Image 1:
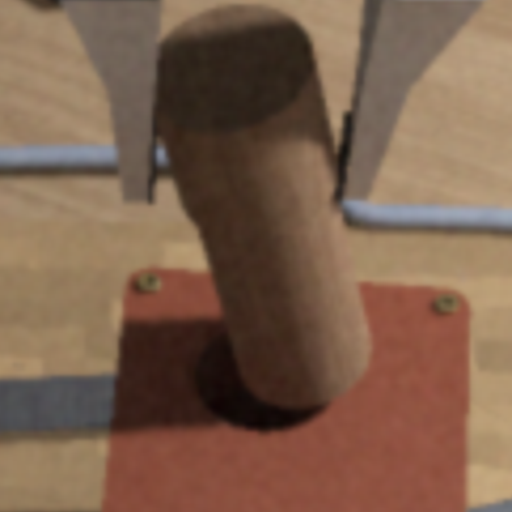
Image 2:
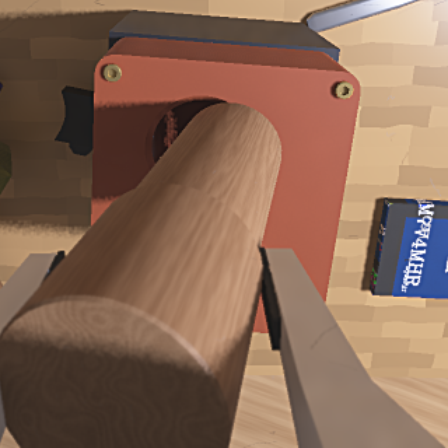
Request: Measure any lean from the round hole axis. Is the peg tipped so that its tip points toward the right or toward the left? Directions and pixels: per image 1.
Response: Its tip points toward the right.
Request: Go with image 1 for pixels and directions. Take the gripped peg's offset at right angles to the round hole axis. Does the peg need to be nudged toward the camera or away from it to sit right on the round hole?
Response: Toward it
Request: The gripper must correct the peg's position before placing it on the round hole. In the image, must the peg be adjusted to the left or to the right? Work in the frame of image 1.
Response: To the left
